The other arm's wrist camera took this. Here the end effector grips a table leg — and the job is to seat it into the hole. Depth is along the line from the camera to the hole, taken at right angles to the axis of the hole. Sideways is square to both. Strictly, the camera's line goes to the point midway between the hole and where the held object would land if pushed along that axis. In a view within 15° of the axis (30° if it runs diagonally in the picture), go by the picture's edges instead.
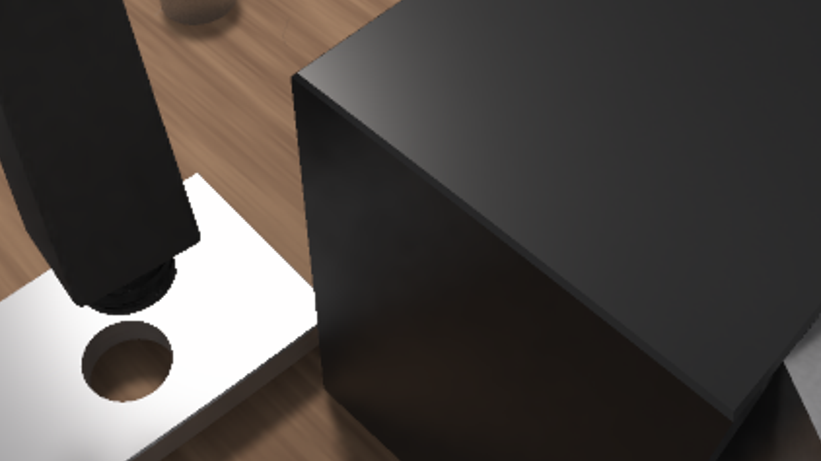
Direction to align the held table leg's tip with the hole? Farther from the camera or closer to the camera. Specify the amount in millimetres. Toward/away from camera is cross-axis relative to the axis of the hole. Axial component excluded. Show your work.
Tip at [127, 277], hole at [127, 360]
Gap along the axis ≈ 30.7 mm
Pushed straight in, it lands at [162, 372]
Its miss has a component of 23.9 px closer to the camera
Scale that way ≈ 4.9 px/mm
Offset = 23.9 / 4.9 = 4.9 mm
Final answer: Farther, 4.9 mm
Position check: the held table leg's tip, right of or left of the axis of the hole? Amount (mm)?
Right, 5.0 mm
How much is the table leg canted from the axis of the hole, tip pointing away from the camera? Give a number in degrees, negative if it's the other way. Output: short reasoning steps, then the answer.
If it were straight, the table leg would be seen about 35° from end-on
It's seen about 42° from end-on
Its tail end leans 42 - 35 = 7° farther from the camera, so its tip points closer to the camera
Final answer: -7
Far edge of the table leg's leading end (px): [114, 245]
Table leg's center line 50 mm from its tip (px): [32, 10]
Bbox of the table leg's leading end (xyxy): [81, 241, 173, 315]
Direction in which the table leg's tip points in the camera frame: [0.14, 0.74, 0.66]
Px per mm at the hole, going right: 5.6
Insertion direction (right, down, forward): [0.09, 0.66, 0.75]
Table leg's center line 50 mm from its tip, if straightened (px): [45, 40]
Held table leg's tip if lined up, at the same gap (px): [87, 264]
